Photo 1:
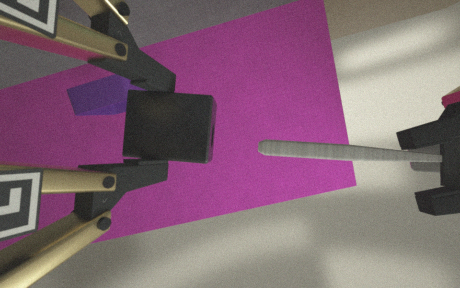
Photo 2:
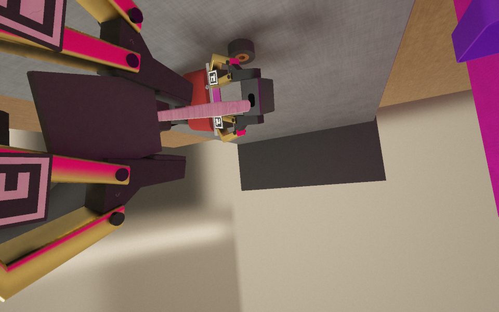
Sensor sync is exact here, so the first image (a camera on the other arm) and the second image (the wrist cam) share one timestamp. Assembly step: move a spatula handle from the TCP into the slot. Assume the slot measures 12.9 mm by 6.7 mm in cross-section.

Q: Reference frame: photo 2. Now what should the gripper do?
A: Roll the spatula handle 4° counterclockwise, as seen from its rear end. Move the spatula handle 4.2 mm toward the top of the picture and 8.5 mm to the far side. Then push it straight in.
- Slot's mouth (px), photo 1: (212, 135)
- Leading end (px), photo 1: (258, 146)
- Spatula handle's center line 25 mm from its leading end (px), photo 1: (302, 149)
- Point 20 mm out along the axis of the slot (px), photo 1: (249, 138)
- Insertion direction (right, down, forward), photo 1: [-1.00, -0.08, 0.05]
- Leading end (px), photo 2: (249, 105)
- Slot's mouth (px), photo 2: (251, 100)
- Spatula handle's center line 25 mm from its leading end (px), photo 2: (236, 107)
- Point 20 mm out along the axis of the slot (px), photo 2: (242, 101)
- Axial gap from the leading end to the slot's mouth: 25.8 mm
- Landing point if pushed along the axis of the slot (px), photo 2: (260, 103)
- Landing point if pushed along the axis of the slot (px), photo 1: (214, 143)

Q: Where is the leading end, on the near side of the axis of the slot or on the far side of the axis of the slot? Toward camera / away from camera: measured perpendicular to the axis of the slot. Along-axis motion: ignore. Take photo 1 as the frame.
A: Far side
